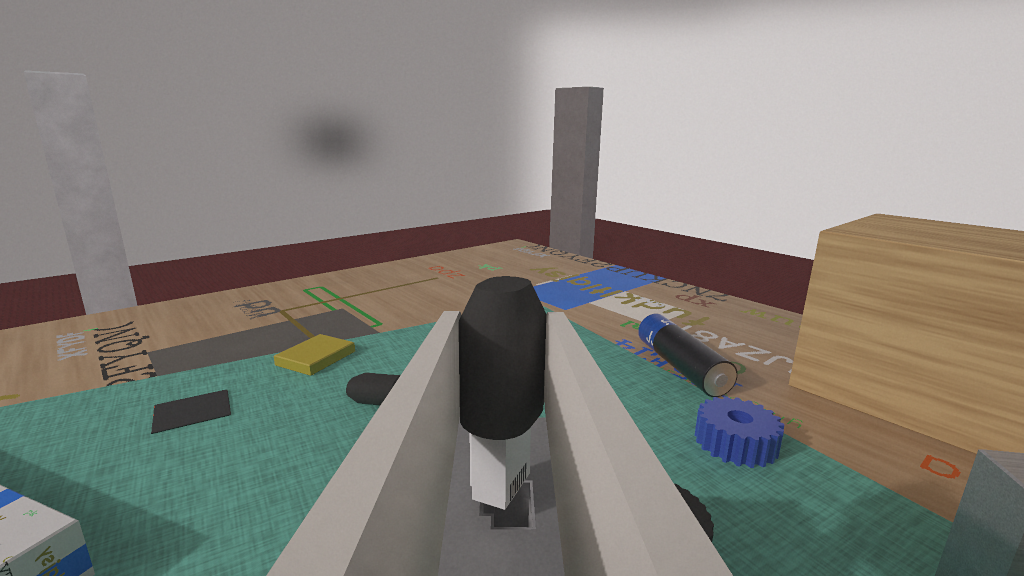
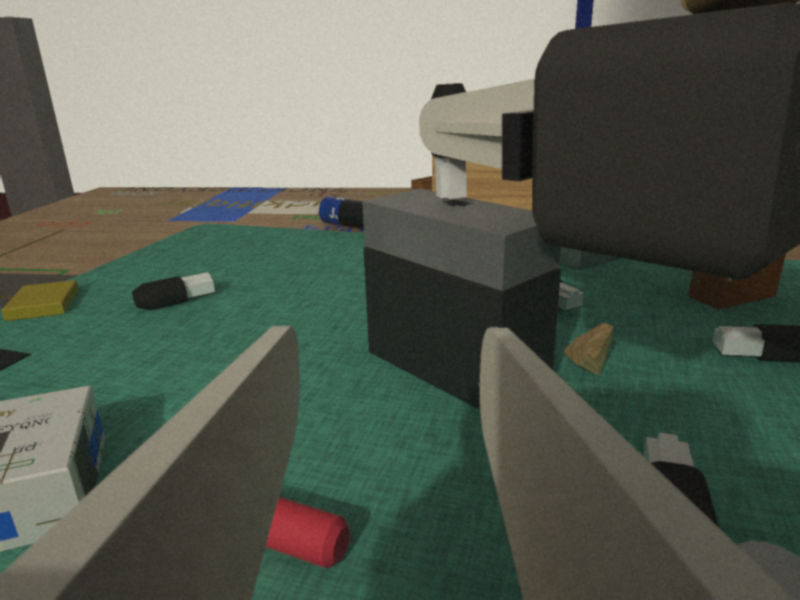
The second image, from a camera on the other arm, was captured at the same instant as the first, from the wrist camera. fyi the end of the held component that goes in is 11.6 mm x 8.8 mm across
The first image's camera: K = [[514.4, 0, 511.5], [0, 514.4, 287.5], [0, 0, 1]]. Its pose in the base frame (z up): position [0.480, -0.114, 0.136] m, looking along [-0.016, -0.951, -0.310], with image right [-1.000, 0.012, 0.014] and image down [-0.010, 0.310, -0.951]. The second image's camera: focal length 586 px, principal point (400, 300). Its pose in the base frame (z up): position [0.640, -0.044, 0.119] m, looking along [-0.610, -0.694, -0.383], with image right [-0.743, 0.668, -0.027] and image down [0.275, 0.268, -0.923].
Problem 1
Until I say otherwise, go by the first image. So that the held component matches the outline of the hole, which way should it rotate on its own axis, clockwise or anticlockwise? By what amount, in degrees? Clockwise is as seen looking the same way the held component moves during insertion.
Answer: 25° anticlockwise
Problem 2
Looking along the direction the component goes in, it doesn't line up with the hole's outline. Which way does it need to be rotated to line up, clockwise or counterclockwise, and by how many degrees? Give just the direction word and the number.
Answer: counterclockwise 25
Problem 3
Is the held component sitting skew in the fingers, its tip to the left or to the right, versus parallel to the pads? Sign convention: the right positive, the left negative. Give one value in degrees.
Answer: 0
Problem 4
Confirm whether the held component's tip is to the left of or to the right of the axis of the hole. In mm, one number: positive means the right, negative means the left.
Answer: -2.1
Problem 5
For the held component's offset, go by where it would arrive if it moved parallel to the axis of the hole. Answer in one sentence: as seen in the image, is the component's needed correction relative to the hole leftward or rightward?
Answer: Its needed correction is rightward.
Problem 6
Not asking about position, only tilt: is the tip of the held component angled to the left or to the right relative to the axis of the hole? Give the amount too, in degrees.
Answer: 0°
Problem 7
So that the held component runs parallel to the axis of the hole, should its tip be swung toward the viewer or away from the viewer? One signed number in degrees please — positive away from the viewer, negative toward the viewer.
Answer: +3
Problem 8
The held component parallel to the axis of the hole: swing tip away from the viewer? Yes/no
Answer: Yes
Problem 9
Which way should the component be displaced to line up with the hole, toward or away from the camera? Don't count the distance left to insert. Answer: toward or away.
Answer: toward
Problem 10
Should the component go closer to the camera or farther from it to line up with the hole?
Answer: Closer
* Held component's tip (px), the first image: (502, 487)
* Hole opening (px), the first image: (512, 503)
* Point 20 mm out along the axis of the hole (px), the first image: (514, 410)
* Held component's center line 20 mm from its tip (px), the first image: (502, 390)
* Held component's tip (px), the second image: (452, 195)
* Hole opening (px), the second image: (458, 202)
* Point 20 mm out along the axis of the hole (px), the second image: (459, 149)
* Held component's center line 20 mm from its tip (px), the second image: (450, 141)
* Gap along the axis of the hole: 2.8 mm
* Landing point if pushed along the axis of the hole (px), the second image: (452, 203)
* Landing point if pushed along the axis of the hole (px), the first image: (501, 499)
